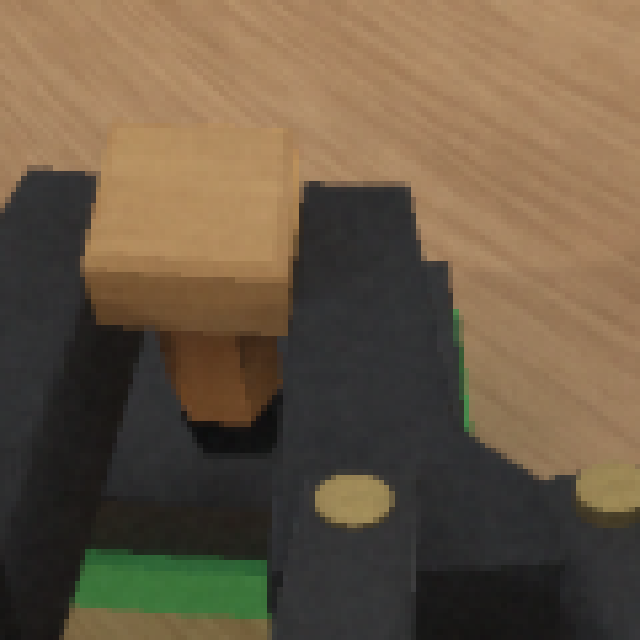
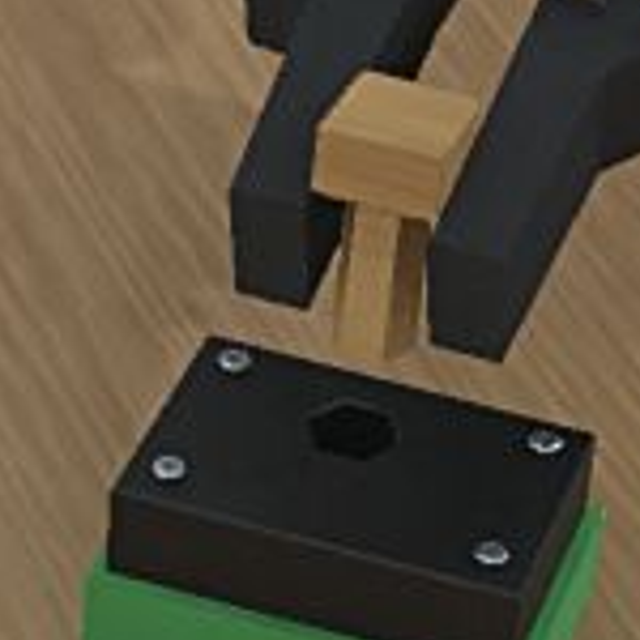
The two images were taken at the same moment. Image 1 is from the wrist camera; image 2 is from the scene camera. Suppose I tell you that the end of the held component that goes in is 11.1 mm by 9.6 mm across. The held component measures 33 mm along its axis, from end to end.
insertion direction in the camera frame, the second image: [-0.14, 0.81, 0.57]
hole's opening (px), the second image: [353, 430]
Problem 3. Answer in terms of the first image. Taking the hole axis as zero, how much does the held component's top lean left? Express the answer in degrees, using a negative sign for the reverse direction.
1
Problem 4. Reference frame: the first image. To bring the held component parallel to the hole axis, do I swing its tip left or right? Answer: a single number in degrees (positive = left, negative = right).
1
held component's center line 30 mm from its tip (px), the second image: [399, 130]
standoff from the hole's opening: 11.9 mm
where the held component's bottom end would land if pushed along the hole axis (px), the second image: [364, 415]
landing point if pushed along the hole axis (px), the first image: [233, 440]
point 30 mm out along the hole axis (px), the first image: [216, 245]
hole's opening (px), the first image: [238, 414]
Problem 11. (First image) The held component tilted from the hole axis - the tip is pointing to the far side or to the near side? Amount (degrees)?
far side, 5 deg
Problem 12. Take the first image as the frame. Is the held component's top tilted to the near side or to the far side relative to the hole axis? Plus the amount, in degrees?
near side, 5 deg
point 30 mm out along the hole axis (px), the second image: [372, 236]
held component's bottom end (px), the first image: [224, 381]
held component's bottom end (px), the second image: [371, 340]
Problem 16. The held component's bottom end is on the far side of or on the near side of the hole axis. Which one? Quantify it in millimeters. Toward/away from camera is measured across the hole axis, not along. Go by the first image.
near side, 3.3 mm
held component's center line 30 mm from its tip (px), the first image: [195, 212]
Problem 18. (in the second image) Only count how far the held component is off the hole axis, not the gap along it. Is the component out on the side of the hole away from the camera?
Yes
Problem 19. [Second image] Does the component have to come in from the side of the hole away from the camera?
Yes
